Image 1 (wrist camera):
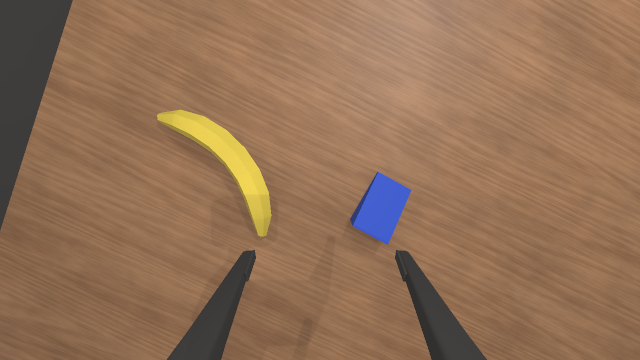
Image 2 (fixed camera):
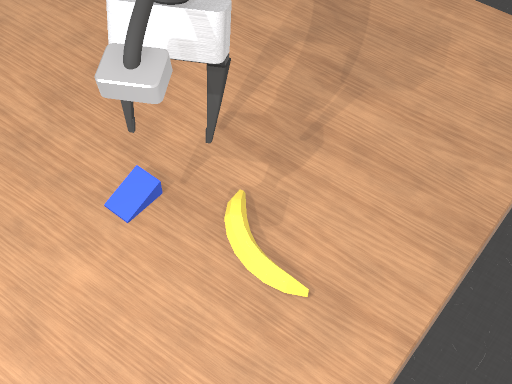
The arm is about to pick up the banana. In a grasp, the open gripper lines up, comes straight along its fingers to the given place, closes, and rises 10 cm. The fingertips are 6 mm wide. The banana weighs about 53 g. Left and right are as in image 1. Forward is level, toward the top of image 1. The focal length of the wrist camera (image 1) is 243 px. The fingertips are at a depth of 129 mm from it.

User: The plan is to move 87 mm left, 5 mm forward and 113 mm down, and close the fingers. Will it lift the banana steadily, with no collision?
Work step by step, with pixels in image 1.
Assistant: Open fingertips: (200, 198) and (274, 198)
Their height above the table: 6 mm
Way in: clear.
The fingers overlap it by 16 mm from their tips.
Width at the pads: 24 mm
Once gripped, the pads press on it about 5° from head-on.
Weight: about 53 g
Center of mass: (228, 162)
The pads can hold that.
Answer: Yes.

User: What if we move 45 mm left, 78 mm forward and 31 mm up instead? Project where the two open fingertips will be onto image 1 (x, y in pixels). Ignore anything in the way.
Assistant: (102, 87) and (302, 84)

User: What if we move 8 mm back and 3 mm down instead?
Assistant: (257, 264) and (392, 264)

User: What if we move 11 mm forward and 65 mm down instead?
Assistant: (278, 204) and (371, 204)

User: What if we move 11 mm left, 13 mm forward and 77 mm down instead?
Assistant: (268, 198) and (356, 198)
